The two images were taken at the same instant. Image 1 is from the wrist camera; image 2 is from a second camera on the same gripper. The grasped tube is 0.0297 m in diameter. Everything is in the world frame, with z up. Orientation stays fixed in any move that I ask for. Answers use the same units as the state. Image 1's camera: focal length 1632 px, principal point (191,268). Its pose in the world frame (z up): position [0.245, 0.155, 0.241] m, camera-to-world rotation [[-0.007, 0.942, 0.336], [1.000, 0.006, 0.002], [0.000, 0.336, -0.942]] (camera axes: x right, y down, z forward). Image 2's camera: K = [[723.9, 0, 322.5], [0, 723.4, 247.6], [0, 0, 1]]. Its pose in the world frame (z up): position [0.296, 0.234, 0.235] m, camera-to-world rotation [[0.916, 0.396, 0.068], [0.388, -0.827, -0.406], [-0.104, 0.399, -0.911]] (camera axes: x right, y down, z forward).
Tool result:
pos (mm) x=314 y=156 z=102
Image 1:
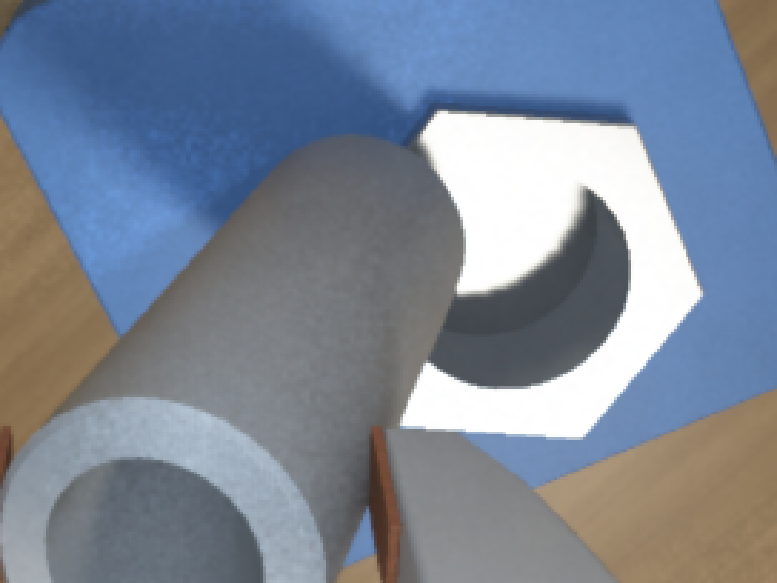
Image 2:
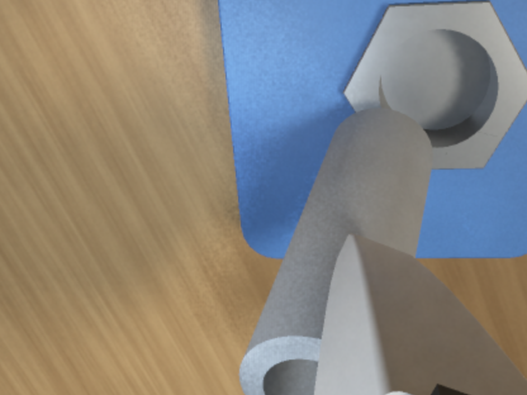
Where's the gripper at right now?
x=314 y=156 z=102

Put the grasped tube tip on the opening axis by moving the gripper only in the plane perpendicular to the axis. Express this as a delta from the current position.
x=7 y=22 z=0
